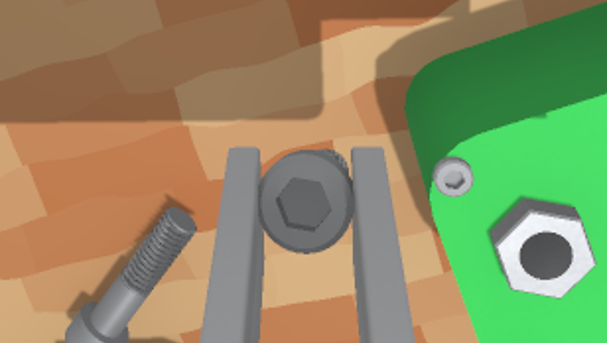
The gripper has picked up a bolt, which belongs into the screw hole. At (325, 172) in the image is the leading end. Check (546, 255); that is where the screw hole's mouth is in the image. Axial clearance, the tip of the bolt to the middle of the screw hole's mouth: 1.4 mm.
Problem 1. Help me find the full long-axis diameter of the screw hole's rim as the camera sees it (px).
54 px

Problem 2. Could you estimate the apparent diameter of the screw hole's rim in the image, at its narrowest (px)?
48 px

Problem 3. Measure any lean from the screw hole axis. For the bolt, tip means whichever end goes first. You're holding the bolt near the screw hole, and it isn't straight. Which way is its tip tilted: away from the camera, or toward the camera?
away

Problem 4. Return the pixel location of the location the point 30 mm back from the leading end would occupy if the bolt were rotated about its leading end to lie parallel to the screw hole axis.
(331, 268)

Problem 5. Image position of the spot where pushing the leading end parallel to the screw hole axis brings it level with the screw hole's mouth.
(325, 169)

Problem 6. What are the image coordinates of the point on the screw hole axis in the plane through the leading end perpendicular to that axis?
(548, 260)

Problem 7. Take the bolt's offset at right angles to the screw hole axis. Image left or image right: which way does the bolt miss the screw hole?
Image left

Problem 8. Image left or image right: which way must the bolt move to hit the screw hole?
Image right

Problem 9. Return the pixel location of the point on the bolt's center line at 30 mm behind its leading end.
(309, 196)

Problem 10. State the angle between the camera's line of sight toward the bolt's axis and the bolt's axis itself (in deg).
7 degrees

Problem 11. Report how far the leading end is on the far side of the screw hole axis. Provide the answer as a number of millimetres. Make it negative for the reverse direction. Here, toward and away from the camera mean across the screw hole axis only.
-24.1

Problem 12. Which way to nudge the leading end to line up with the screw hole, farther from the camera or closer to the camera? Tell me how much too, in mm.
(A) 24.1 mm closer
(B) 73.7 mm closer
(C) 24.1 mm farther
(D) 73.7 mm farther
C

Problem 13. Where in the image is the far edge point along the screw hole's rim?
(552, 279)

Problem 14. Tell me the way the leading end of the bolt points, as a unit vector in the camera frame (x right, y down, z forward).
[0.18, 0.12, 0.98]
